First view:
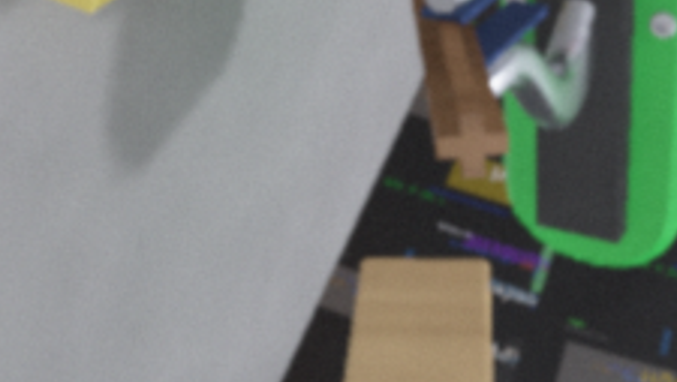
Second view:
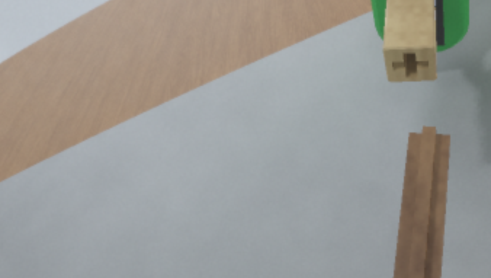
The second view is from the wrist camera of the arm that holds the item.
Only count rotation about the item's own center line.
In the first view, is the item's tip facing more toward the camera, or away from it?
Toward

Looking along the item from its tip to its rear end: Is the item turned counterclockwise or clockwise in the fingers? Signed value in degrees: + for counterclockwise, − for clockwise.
0

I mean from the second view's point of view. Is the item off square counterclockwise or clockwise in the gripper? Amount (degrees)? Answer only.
0°
